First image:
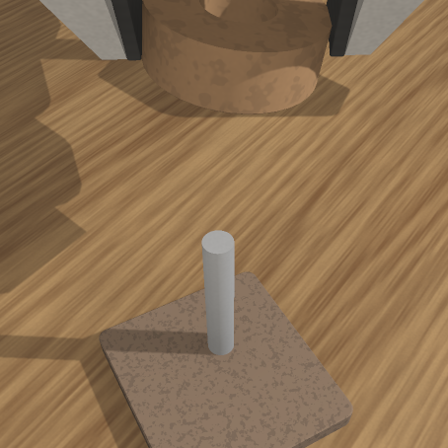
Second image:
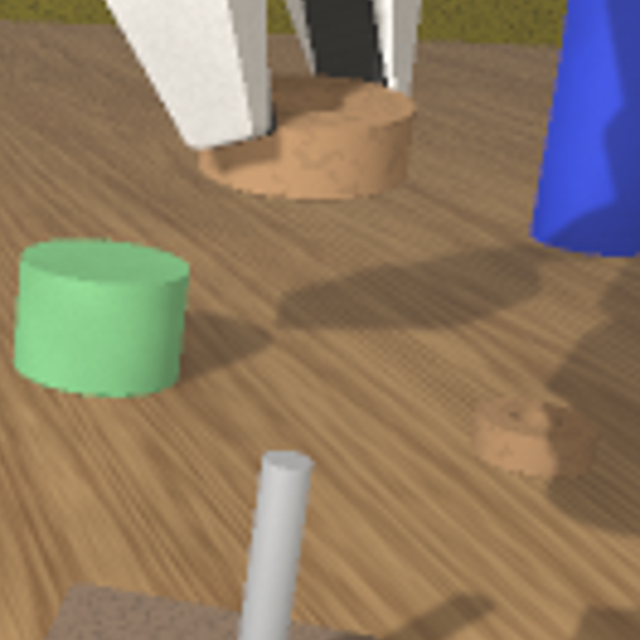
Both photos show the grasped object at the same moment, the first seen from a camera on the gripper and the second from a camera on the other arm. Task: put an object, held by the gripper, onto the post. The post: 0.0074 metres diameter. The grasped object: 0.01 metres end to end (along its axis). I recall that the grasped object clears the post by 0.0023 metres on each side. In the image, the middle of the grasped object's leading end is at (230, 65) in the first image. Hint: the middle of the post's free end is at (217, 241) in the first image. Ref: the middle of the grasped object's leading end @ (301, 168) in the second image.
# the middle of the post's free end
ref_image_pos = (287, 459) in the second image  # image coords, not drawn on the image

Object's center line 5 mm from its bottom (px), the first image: (234, 35)
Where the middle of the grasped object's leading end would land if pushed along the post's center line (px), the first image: (231, 250)

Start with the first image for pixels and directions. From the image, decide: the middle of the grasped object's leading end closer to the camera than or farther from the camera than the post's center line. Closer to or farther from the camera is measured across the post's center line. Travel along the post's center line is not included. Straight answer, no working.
Closer

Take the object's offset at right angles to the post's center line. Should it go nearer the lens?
No

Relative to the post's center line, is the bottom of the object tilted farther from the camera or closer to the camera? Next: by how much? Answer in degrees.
1.0° closer
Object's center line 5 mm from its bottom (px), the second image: (303, 133)
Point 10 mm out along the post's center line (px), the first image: (217, 209)

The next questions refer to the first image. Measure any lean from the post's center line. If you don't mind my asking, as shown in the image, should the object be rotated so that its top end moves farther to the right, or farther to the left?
Its top end should move 7.6° farther to the left.
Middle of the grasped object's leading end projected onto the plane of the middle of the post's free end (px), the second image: (262, 459)
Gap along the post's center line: 44.2 mm
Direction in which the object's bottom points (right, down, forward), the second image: [0.01, 0.92, 0.40]
